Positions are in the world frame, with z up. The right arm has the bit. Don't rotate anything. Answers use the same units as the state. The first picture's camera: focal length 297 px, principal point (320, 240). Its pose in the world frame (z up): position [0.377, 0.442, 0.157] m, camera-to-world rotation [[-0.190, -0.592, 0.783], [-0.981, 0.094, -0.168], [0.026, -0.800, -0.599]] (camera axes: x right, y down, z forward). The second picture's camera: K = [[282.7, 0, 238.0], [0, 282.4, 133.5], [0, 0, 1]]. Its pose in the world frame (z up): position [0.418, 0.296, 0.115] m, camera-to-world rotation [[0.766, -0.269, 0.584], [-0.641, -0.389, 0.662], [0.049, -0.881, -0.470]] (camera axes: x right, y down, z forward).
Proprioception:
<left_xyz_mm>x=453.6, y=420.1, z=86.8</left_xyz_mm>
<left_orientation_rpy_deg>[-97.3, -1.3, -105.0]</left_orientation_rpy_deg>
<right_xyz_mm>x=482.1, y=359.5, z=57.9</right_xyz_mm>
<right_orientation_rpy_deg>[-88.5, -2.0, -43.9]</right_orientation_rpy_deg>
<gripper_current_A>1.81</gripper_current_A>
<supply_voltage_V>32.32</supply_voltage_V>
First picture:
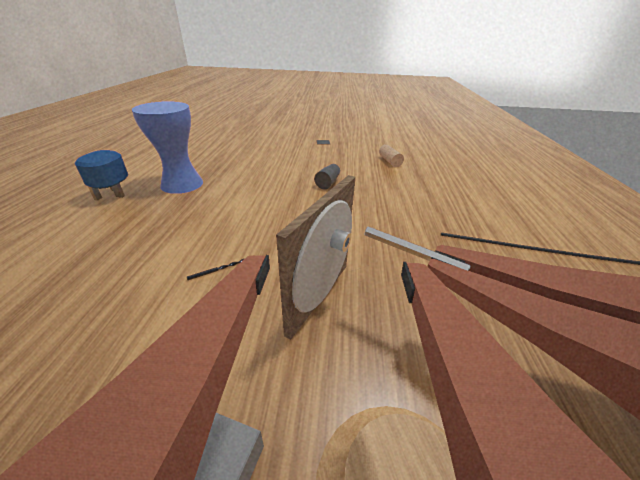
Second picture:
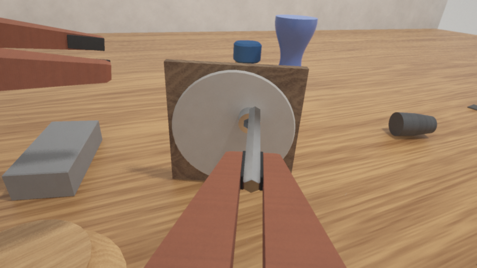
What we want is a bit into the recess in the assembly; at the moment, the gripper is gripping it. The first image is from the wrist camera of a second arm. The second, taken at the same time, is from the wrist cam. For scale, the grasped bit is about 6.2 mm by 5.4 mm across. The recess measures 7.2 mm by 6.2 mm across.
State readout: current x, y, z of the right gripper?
x=482.1, y=359.5, z=57.9
